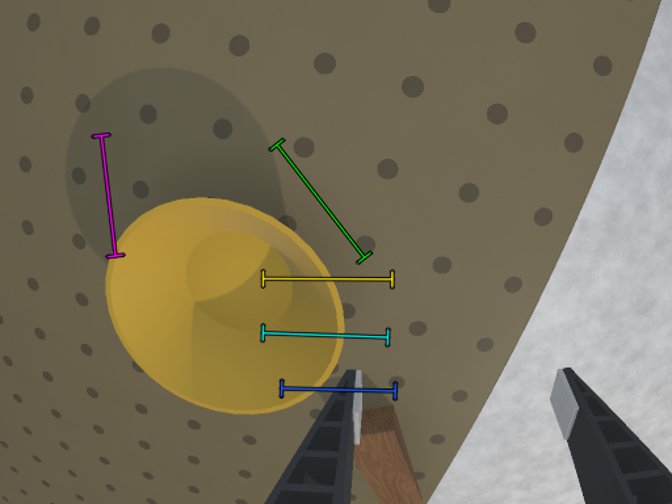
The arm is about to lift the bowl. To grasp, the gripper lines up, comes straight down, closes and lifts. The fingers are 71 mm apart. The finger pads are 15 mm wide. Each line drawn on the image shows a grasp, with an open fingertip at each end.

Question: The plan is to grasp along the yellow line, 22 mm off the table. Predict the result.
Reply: It swings in the fingers, since they grip too far from its center of mass.
